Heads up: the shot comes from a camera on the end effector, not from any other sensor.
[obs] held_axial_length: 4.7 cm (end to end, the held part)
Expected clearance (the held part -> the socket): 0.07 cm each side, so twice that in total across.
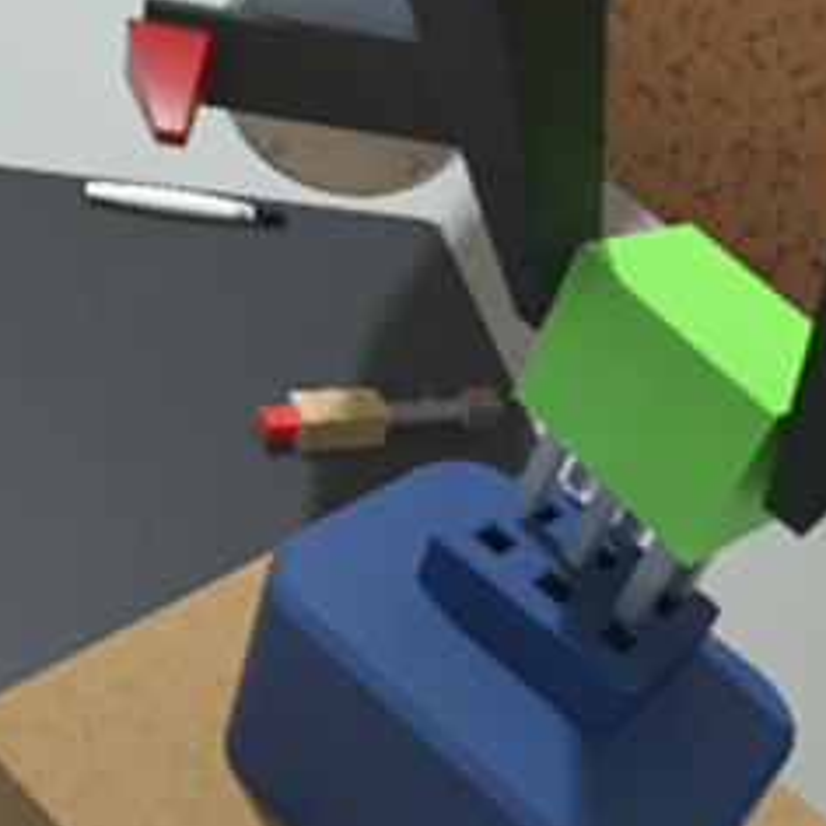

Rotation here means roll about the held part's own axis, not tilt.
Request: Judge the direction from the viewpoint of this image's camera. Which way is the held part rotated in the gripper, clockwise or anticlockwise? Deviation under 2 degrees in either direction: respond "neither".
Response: clockwise
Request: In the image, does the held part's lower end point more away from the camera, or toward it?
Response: away
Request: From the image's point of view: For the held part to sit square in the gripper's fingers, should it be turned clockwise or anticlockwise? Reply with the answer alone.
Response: anticlockwise
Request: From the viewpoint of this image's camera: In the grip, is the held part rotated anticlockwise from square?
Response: no
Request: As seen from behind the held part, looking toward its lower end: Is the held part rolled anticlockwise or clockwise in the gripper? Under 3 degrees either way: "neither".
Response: clockwise
